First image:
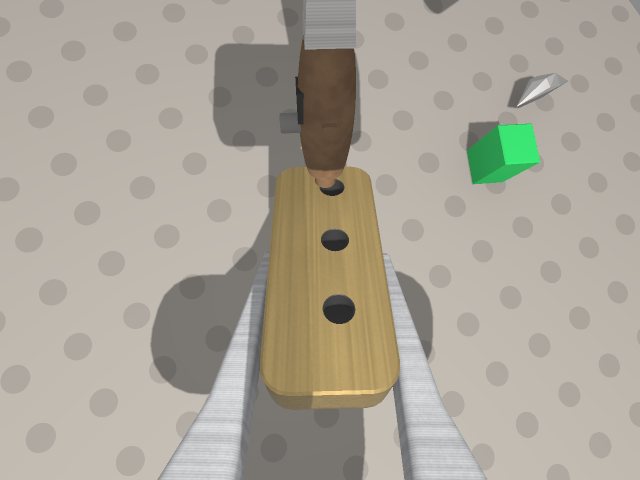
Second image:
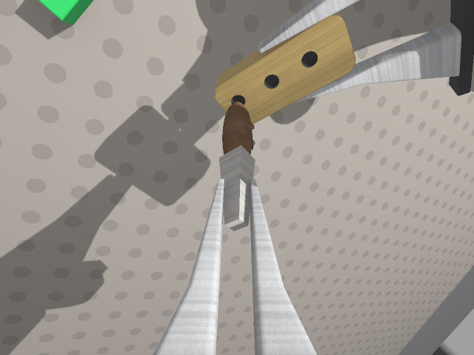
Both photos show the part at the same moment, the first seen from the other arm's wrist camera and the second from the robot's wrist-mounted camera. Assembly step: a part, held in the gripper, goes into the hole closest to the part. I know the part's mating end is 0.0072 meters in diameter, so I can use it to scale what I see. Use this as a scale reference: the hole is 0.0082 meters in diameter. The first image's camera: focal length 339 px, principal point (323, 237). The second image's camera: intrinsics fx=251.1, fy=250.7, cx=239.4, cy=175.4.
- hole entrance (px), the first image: (331, 187)
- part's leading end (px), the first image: (325, 181)
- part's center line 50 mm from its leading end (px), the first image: (328, 20)
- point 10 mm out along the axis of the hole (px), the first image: (332, 164)
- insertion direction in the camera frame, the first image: [-0.01, 0.61, 0.79]
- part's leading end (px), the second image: (237, 106)
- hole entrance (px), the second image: (238, 101)
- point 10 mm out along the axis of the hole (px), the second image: (238, 110)
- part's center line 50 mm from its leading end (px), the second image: (237, 163)
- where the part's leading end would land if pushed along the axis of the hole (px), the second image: (237, 105)
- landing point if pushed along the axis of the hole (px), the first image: (325, 183)
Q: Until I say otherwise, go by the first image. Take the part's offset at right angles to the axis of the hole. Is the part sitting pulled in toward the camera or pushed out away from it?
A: Pushed out away from the camera, 1.8 mm.
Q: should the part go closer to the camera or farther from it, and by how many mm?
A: closer to the camera, 1.8 mm
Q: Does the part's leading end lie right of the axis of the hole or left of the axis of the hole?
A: left
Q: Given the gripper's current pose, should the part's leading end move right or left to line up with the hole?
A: right
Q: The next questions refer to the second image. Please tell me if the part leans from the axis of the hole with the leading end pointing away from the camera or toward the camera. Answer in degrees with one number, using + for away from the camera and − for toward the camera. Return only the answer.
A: 0.0
